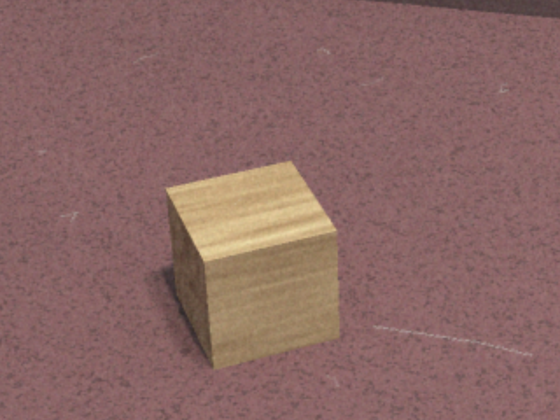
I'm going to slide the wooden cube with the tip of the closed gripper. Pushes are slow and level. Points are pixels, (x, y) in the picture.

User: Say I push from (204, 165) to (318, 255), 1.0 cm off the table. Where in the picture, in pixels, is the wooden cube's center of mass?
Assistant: (253, 263)

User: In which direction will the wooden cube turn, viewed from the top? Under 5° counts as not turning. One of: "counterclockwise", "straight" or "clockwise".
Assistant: clockwise
